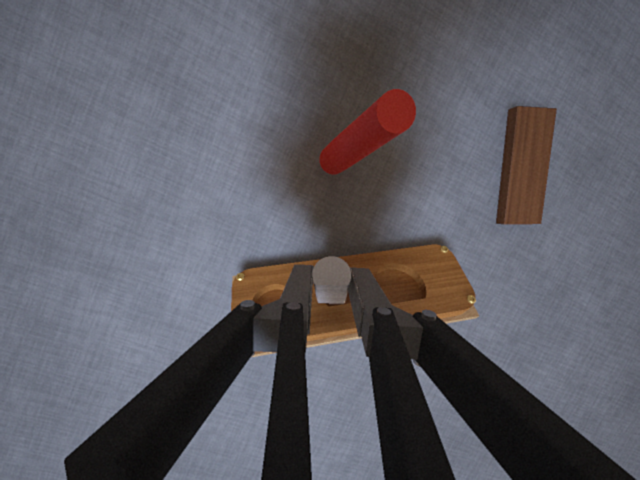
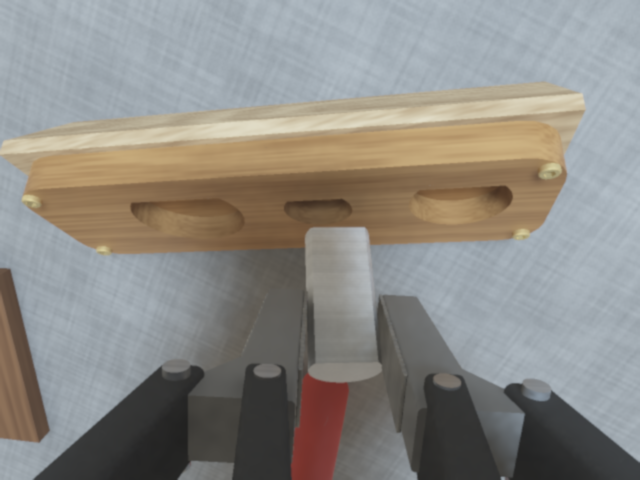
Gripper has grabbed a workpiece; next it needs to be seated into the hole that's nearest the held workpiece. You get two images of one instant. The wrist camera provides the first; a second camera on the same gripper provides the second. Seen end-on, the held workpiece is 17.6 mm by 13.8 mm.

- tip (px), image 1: (331, 294)
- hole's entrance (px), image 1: (338, 295)
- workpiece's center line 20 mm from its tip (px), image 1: (331, 285)
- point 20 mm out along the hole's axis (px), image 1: (342, 280)
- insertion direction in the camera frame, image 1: [-0.03, 0.59, 0.81]
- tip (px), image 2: (336, 237)
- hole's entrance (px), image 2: (318, 210)
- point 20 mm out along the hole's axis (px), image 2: (315, 274)
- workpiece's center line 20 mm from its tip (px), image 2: (341, 303)
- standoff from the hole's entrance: 11 mm
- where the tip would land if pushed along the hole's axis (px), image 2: (337, 203)
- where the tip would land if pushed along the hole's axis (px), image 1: (330, 301)
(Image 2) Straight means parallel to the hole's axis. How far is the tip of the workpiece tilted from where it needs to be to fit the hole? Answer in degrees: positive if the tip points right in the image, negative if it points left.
-4°
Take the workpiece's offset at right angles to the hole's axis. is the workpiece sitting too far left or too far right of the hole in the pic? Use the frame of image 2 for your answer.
too far right
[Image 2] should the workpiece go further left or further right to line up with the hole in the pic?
further left
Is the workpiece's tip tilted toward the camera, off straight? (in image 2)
No.
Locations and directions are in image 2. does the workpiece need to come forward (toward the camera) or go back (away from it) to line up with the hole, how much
back, 4 mm
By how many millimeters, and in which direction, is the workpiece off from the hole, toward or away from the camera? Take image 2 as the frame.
4 mm toward the camera
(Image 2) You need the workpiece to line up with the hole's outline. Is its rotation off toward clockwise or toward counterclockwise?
It's off toward clockwise.
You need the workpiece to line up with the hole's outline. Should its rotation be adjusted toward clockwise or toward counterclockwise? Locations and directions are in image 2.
It should be adjusted toward counterclockwise.
